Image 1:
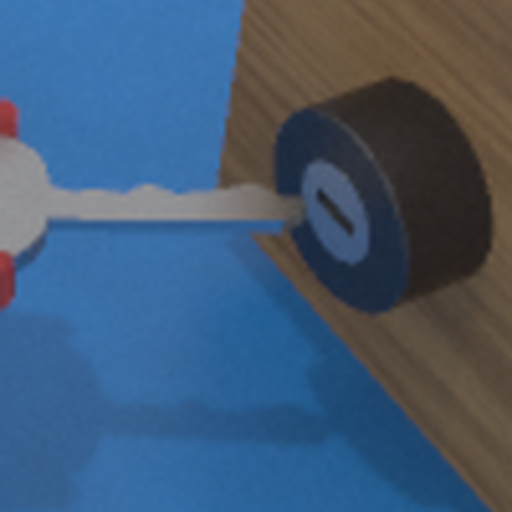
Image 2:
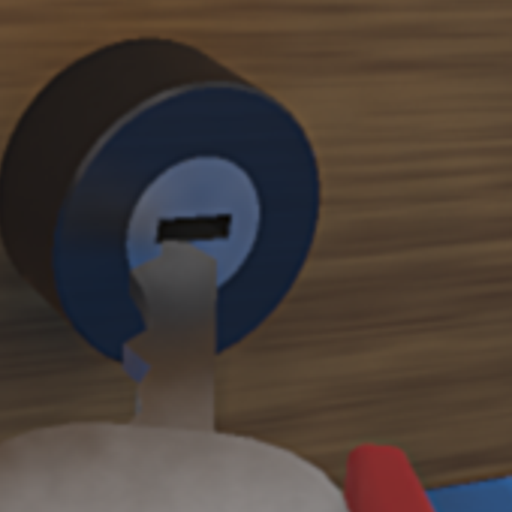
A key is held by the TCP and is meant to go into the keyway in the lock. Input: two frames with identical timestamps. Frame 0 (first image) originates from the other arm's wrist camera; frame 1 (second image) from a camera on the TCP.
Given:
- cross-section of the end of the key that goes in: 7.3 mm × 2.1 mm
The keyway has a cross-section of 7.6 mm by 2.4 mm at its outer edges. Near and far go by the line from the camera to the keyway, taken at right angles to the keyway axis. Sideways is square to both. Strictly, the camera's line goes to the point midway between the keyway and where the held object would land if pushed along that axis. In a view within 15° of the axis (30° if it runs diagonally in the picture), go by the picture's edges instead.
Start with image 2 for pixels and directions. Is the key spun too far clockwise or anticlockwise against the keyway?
anticlockwise
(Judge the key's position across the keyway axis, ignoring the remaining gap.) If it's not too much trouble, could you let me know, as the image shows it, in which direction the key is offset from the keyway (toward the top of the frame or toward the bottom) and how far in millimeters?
Toward the bottom of the frame, 2.7 mm
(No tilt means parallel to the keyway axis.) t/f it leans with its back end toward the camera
true
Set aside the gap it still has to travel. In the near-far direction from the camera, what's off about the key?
It's too near the camera.
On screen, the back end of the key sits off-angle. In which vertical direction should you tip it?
Up
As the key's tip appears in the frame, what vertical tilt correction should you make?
Tip tilted down
